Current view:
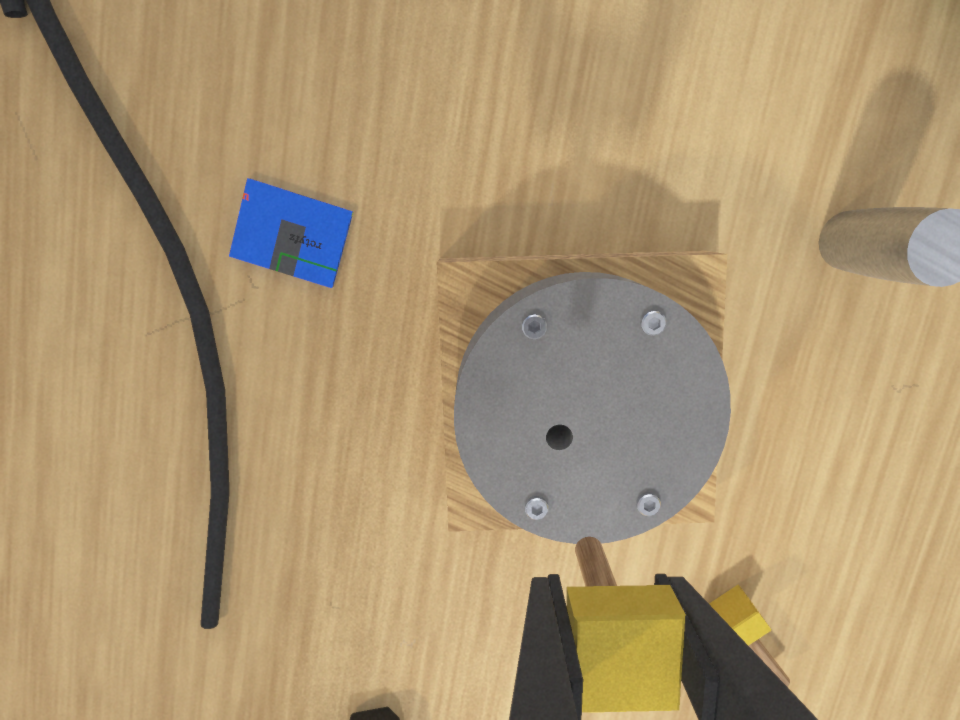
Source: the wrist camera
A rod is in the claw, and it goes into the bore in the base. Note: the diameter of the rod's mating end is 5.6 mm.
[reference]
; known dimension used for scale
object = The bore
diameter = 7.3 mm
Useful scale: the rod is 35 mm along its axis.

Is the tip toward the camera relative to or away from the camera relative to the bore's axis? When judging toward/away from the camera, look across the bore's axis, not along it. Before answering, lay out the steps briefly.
Tip at x=588, y=549, bore at x=559, y=437
Gap along the axis ≈ 47.0 mm
Pushed straight in, it lands at x=559, y=462
Its miss has a component of 23.7 px away from the camera
Scale that way ≈ 3.48 px/mm
Offset = 23.7 / 3.48 = 6.8 mm
Answer: Away

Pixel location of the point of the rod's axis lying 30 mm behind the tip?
x=620, y=644

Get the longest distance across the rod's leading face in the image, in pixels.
28 px

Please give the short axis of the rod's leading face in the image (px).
25 px

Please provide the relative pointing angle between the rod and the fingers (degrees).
0°
